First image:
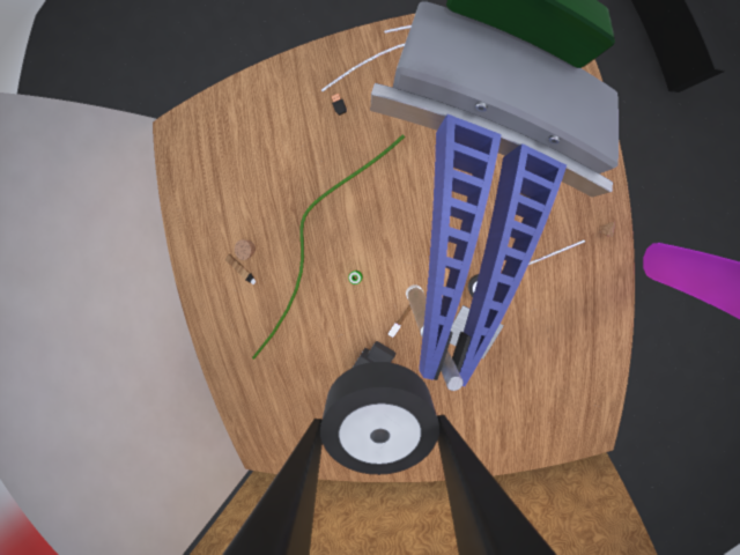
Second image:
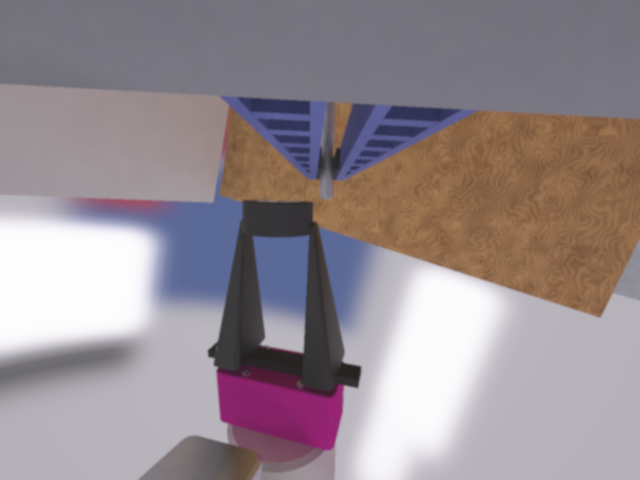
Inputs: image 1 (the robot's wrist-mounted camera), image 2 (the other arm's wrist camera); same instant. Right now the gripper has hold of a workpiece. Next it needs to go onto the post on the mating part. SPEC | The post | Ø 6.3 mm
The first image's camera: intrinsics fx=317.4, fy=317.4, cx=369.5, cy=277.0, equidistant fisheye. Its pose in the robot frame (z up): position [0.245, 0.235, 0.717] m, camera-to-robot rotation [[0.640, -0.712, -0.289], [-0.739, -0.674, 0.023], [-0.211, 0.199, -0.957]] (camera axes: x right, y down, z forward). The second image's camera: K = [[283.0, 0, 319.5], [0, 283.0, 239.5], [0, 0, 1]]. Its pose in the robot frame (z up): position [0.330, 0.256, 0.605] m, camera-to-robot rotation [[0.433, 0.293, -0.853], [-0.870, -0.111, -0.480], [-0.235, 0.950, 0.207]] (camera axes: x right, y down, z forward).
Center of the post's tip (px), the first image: (455, 384)
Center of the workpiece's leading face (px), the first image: (378, 406)
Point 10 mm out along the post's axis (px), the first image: (461, 400)
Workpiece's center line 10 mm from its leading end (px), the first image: (379, 422)
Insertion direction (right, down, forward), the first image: [0.00, -0.25, 0.97]
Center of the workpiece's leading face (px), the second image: (278, 201)
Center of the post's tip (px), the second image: (326, 198)
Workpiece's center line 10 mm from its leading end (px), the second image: (278, 219)
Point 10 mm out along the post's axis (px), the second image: (325, 218)
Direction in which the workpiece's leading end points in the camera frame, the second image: [0.03, -0.99, -0.17]
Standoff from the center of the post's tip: 2.6 mm
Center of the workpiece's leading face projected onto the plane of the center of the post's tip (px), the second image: (278, 196)
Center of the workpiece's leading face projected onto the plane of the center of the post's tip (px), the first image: (378, 401)
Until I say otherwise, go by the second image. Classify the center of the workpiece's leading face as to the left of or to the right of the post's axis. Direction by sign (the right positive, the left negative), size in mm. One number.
-24.7
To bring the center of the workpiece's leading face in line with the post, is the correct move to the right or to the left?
Right
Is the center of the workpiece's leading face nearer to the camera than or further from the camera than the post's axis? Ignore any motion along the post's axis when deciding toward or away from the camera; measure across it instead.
Further
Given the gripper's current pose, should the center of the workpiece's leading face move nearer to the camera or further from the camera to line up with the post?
Nearer
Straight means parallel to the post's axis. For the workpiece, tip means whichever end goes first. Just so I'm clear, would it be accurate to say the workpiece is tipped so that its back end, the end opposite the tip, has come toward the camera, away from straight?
Yes
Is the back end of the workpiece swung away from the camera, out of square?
No
